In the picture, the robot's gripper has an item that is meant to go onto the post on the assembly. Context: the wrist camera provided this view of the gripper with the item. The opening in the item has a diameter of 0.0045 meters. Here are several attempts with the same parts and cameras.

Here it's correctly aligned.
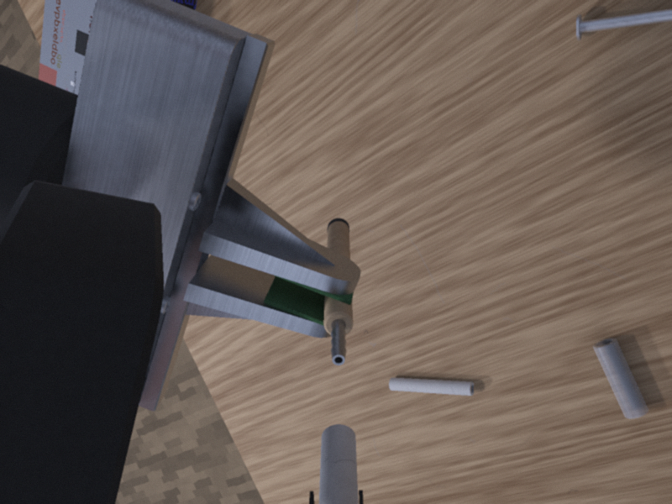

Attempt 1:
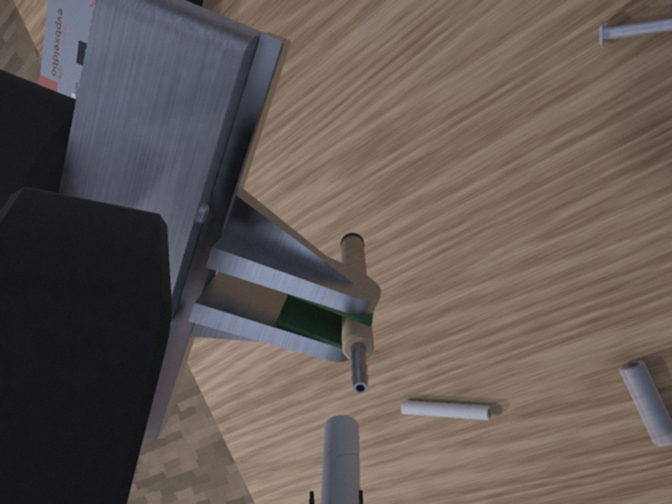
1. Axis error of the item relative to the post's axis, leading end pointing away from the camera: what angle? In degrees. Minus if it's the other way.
-8
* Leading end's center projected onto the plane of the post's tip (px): (341, 388)

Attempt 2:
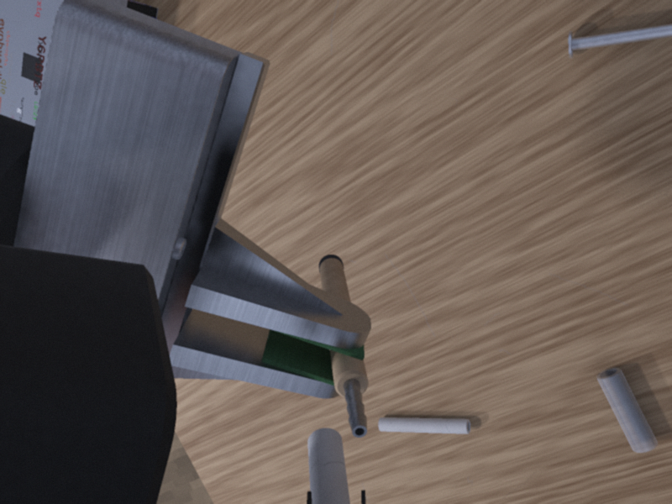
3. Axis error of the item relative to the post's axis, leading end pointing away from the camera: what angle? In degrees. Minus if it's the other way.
0
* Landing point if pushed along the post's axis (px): (324, 435)

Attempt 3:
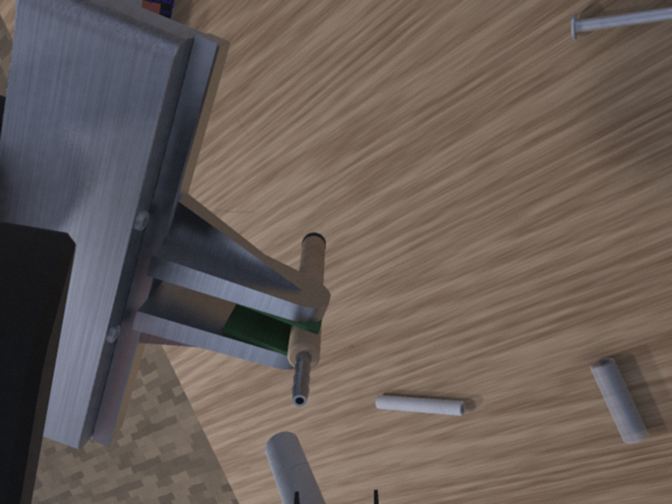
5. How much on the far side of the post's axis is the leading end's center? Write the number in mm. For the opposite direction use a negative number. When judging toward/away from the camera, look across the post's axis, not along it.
2.6
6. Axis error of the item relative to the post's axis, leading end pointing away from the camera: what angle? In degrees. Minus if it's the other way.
4
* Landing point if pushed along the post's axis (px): (286, 408)

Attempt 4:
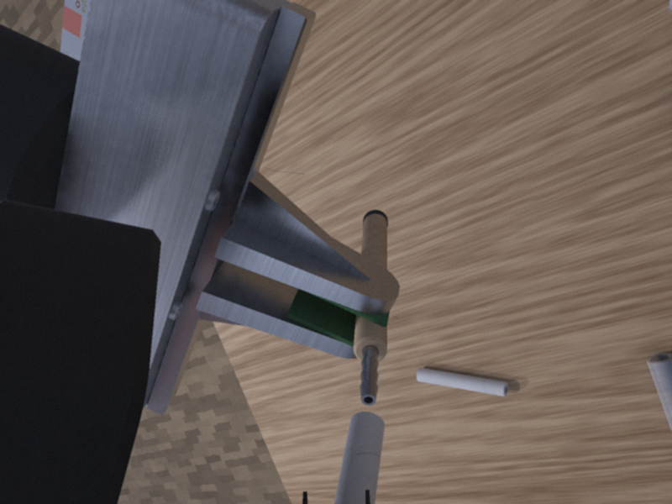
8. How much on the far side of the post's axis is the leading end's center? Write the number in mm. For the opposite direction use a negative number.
-0.1
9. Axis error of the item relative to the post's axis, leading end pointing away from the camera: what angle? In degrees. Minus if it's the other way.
-4
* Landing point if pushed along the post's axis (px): (368, 399)

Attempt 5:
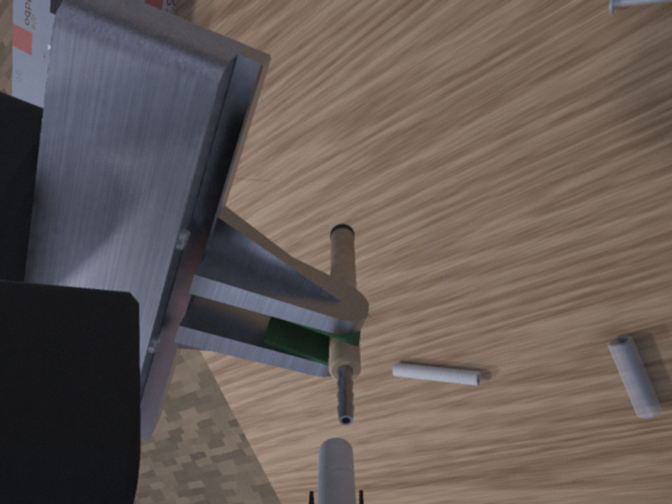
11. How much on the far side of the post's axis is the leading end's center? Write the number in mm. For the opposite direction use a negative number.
-2.4
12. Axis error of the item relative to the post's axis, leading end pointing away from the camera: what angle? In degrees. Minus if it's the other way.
14
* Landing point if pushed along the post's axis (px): (335, 413)

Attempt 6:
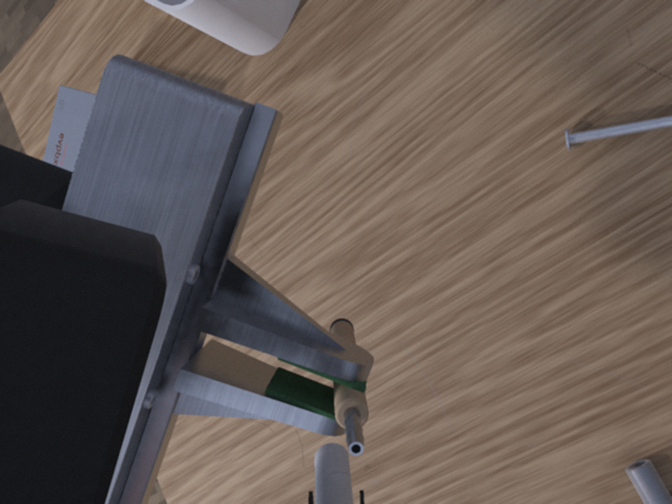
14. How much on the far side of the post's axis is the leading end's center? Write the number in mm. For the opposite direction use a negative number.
1.1
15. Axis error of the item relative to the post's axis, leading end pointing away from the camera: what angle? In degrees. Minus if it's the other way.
-5
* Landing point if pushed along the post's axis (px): (331, 456)
